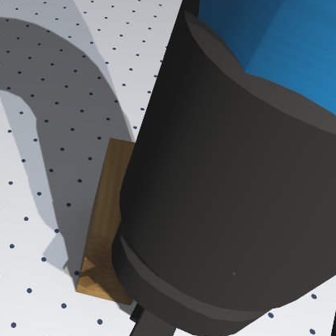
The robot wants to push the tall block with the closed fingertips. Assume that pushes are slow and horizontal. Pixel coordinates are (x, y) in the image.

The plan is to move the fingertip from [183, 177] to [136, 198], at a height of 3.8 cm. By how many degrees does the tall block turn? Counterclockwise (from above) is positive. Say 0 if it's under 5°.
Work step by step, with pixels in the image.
In the image, it goes mostly left.
The center of mass is at [120, 225].
The push's line passes above the center of mass.
Pushing left, above the center of mass, turns it counterclockwise.
Answer: 27
